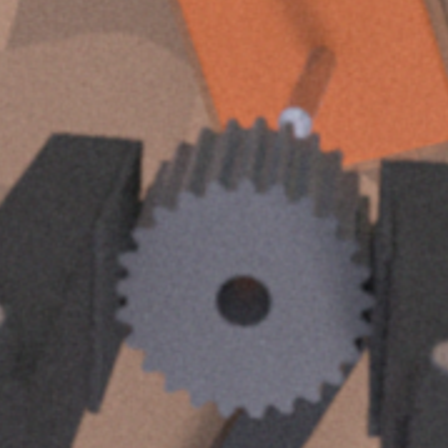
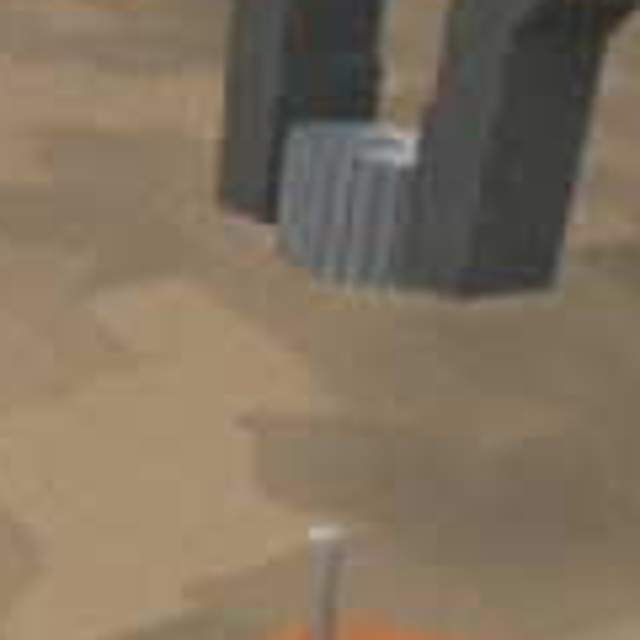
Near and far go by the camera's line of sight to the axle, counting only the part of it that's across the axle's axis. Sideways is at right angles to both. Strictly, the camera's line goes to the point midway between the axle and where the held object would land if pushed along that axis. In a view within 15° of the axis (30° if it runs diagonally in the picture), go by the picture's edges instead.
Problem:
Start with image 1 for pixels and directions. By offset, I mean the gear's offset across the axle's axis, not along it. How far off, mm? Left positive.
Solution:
-0.8 mm

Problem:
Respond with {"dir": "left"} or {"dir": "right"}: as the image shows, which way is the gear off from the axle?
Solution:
{"dir": "right"}

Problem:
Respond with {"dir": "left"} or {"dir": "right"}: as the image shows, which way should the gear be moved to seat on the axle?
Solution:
{"dir": "left"}

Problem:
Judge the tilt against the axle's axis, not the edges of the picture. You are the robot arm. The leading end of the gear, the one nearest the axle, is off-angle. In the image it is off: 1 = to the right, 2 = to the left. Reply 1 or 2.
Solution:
2

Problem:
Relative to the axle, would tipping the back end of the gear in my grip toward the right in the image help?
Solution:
No

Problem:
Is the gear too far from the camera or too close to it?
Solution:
Too close to the camera, by 4.3 mm.
